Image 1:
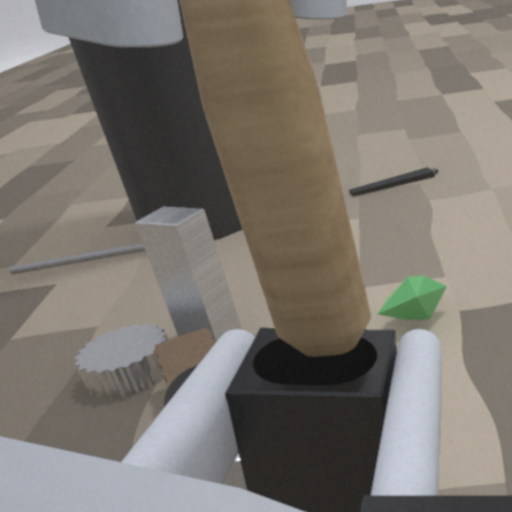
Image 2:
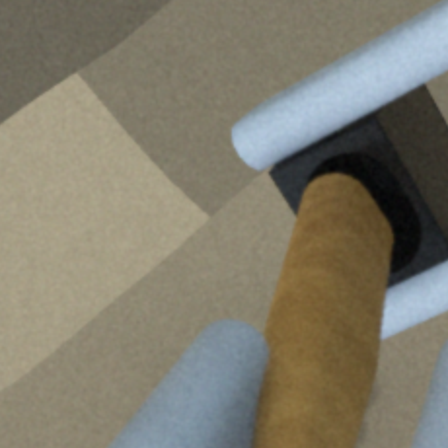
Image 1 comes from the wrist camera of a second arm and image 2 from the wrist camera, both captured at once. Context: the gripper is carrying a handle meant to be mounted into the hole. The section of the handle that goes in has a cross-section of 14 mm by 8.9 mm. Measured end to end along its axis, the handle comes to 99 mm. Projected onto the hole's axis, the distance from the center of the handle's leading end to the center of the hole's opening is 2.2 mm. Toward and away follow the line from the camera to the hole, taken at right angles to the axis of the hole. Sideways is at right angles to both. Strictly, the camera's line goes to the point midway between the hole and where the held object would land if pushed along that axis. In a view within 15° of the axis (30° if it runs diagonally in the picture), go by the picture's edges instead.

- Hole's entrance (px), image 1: (315, 357)
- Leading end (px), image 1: (329, 344)
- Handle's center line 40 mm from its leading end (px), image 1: (252, 65)
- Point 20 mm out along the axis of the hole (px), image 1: (298, 235)
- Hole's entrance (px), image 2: (363, 216)
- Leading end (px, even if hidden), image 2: (350, 208)
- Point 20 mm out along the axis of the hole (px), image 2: (337, 272)
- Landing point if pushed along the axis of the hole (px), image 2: (353, 202)
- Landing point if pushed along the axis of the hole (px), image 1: (331, 356)
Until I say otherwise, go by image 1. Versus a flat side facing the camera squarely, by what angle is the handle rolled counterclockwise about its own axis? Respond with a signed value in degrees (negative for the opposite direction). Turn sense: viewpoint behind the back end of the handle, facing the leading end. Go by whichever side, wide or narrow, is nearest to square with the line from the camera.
-19
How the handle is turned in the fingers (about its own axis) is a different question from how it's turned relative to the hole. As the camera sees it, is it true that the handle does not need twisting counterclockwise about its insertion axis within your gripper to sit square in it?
Yes
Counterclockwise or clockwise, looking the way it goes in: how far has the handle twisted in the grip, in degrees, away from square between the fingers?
counterclockwise, 29 degrees
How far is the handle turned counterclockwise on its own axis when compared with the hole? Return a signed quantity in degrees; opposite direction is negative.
1
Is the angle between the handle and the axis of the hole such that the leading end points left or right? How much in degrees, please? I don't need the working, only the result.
Right, 7°
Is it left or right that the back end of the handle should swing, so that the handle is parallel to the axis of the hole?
Right
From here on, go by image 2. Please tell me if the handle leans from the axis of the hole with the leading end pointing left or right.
Left
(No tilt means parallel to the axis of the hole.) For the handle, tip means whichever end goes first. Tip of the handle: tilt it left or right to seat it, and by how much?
Right by 6°
